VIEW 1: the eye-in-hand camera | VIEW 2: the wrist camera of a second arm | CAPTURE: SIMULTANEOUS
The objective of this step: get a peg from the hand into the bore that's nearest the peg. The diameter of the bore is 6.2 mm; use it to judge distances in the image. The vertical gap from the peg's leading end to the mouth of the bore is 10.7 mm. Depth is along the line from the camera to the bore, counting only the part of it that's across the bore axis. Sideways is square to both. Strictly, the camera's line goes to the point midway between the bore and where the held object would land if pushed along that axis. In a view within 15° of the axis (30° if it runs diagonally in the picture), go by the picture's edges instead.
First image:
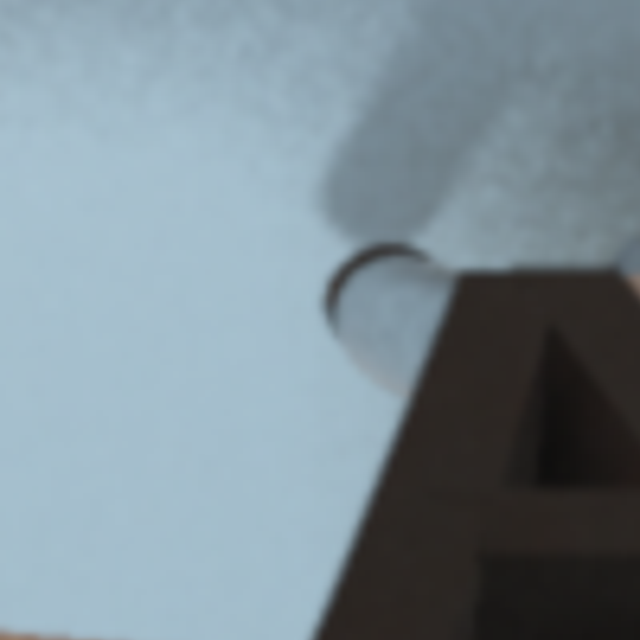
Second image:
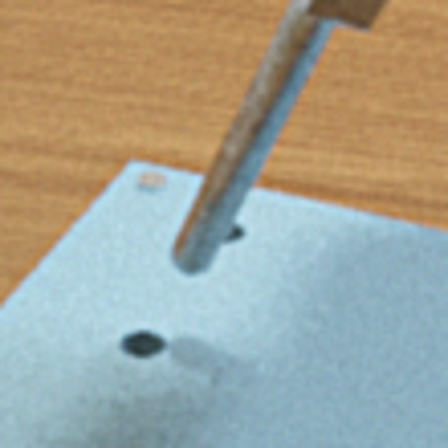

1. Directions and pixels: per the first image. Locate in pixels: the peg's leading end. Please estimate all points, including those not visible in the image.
[386, 315]
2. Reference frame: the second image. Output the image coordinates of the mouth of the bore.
[142, 344]
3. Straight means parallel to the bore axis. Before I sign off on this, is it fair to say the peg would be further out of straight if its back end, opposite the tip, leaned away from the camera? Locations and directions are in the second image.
No
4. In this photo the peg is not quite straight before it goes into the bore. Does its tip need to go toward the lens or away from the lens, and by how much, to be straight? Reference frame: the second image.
Toward the lens, 7°
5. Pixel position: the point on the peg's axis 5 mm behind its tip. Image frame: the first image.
[415, 327]
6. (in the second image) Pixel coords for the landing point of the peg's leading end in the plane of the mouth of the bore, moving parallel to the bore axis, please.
[182, 338]
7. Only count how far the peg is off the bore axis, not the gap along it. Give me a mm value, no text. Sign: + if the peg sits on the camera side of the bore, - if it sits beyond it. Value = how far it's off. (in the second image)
-1.3
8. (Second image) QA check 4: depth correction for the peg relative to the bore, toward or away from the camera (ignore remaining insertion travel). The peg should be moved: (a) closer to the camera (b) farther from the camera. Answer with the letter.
a
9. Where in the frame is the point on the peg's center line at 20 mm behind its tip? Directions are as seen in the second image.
[244, 150]
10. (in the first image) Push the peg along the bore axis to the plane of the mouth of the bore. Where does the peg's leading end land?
[337, 213]
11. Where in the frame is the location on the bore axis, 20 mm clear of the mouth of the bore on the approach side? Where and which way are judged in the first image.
[488, 511]
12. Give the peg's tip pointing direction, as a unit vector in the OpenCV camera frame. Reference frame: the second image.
[-0.38, 0.69, 0.62]
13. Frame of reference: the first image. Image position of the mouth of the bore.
[386, 300]
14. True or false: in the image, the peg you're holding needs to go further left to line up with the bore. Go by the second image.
True
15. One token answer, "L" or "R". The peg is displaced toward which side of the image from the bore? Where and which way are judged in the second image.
R
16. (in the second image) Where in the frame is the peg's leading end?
[184, 269]
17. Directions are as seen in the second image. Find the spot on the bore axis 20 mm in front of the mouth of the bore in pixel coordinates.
[143, 212]
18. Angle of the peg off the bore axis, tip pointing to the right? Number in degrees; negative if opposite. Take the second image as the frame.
-20
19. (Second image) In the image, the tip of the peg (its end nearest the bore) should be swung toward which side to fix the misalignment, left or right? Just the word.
right
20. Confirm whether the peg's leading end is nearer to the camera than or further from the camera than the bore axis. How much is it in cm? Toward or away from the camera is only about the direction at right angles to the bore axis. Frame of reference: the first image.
nearer, 0.53 cm
